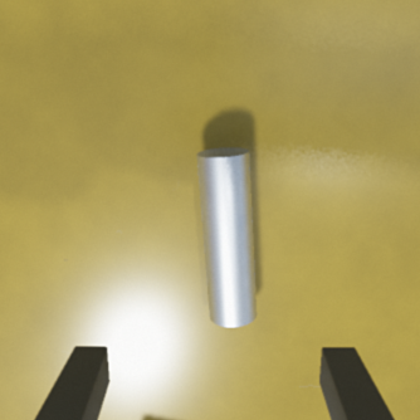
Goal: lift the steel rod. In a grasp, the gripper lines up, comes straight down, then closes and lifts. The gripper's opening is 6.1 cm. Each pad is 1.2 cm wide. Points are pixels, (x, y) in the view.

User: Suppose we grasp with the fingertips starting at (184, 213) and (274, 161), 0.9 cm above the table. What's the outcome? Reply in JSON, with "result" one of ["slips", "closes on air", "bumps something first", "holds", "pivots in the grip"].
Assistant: {"result": "pivots in the grip"}
